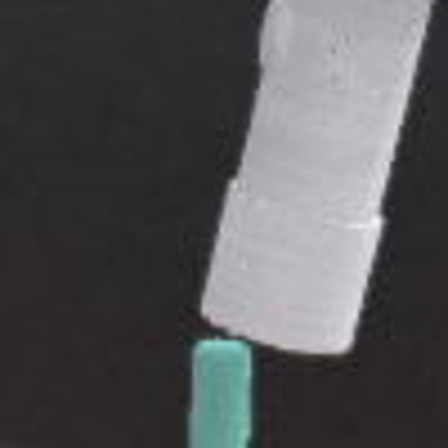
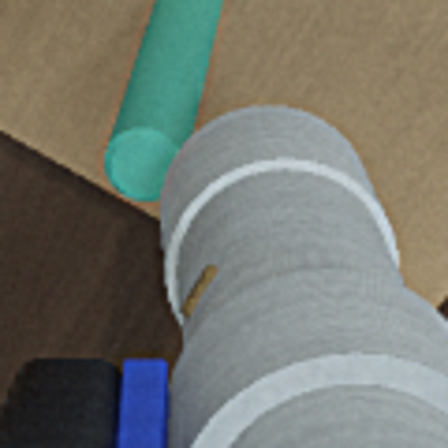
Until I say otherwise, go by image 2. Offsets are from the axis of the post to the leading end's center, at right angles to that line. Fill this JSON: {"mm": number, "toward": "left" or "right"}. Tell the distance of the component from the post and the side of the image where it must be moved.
{"mm": 10, "toward": "left"}
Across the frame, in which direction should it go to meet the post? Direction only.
left
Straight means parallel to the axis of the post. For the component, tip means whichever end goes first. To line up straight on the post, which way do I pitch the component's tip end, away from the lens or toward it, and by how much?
Toward the lens, 9°
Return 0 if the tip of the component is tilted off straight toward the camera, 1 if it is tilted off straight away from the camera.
1
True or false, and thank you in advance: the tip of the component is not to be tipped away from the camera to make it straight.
True
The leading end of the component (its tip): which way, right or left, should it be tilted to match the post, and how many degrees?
Right, 7°
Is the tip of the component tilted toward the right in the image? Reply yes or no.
no
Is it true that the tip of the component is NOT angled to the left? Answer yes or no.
no
